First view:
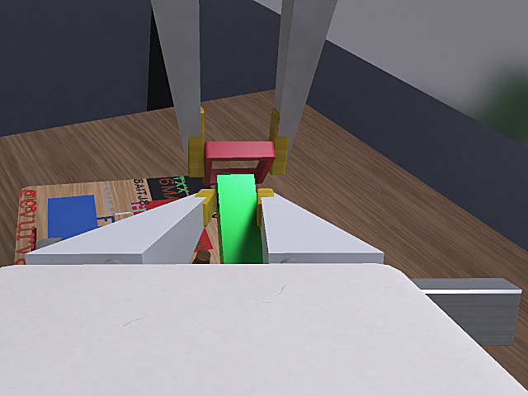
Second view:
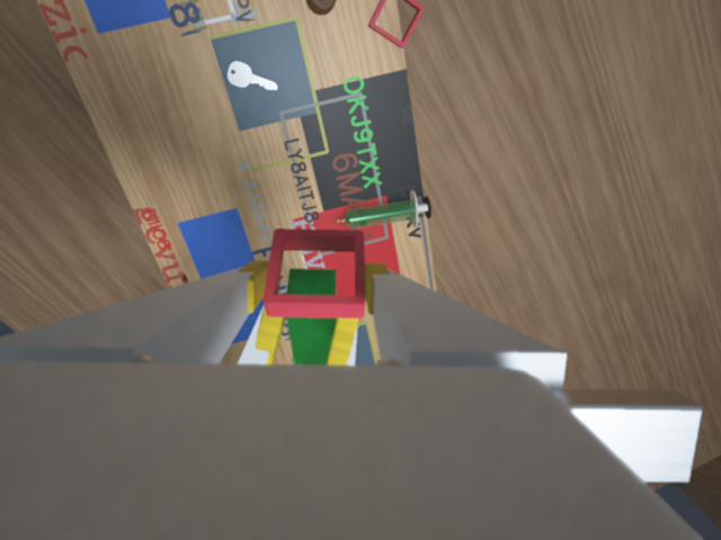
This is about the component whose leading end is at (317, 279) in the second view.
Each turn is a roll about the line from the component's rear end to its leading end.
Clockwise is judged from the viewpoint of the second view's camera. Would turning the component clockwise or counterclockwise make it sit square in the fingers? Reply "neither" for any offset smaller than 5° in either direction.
neither
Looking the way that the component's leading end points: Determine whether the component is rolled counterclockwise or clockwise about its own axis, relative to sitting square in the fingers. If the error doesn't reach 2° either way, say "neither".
neither
